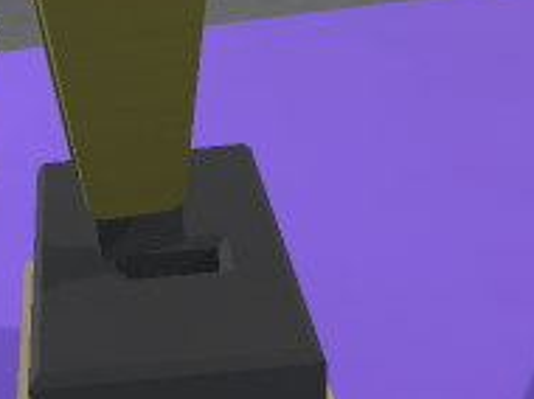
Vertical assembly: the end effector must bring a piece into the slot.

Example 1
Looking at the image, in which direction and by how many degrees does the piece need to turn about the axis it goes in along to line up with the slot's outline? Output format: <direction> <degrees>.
clockwise 13

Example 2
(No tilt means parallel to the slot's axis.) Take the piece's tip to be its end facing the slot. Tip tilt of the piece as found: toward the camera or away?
As found, the tip is tilted 12° away from the camera.

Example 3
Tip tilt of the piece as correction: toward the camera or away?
As correction, the tip should be tilted 12° toward the camera.

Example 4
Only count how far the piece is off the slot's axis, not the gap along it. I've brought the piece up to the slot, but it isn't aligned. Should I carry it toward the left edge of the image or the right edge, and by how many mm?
The right edge, 6 mm

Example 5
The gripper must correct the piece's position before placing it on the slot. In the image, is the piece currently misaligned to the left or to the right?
To the left

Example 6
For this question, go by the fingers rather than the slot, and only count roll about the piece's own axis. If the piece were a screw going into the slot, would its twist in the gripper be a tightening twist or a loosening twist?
It would be a loosening twist of 6 degrees.

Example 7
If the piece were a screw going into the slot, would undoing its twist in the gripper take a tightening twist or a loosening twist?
It would take a tightening twist of 6 degrees.

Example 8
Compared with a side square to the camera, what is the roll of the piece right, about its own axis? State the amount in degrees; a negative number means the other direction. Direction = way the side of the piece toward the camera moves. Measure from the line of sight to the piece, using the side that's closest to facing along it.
14
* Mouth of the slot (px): (172, 256)
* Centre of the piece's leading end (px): (135, 239)
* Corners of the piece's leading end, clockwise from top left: (91, 235), (164, 217), (179, 243), (104, 261)
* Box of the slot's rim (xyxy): [123, 238, 224, 275]
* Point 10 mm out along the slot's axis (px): (168, 201)
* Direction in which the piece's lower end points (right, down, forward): [0.10, 0.77, 0.63]
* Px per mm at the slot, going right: 6.0
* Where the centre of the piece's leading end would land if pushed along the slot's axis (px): (137, 261)
